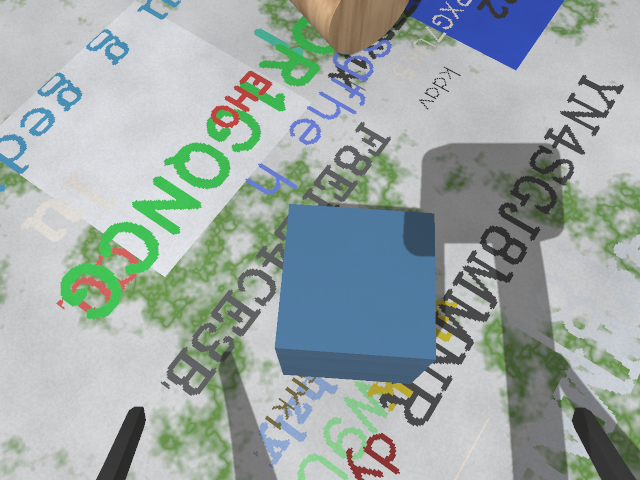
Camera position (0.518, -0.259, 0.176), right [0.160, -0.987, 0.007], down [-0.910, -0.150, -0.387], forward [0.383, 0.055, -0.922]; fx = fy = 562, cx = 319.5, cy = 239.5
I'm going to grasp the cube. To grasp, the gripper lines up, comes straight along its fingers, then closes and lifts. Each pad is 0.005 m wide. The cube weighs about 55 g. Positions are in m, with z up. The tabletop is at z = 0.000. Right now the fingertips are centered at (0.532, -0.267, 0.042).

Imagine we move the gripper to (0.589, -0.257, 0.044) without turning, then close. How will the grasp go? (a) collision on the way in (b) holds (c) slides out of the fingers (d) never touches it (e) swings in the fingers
d

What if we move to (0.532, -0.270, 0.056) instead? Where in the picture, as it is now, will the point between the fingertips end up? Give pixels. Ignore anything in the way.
(378, 409)

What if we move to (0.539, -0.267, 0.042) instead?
(363, 382)

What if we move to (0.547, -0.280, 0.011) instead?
(405, 378)

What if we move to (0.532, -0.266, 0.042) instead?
(356, 413)
